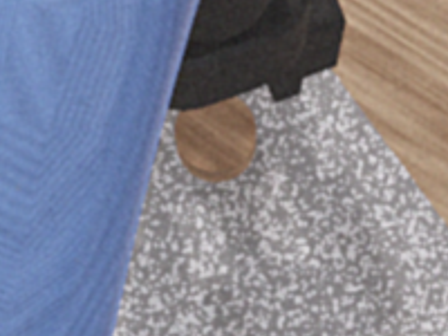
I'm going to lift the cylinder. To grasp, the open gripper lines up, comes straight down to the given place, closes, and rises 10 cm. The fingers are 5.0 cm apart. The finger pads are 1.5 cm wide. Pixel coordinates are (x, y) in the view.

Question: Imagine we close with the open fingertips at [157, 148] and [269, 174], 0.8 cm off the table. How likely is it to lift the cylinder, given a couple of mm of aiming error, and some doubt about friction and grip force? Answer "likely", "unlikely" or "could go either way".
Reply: likely
